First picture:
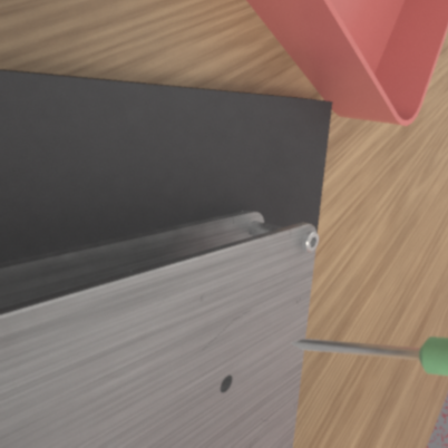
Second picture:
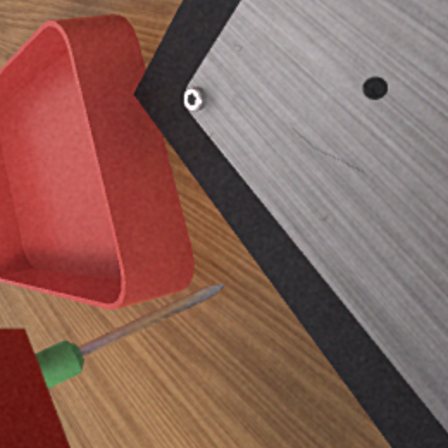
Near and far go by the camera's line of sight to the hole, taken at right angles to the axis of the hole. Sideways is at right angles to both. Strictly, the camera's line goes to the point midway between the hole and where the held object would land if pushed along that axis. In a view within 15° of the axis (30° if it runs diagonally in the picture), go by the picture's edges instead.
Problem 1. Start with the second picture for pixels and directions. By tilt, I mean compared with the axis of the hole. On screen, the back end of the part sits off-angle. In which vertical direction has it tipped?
Down
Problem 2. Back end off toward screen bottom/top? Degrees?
Toward screen bottom, 11°
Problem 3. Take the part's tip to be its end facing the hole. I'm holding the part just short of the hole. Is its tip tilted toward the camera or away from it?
Toward the camera.
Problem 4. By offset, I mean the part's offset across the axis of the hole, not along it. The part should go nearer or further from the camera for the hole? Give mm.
Nearer, 16.7 mm.
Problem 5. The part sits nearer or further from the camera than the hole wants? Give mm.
Further, 16.7 mm.
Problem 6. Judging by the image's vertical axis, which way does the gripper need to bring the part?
Up
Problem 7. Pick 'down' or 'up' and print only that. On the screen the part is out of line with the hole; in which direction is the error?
down
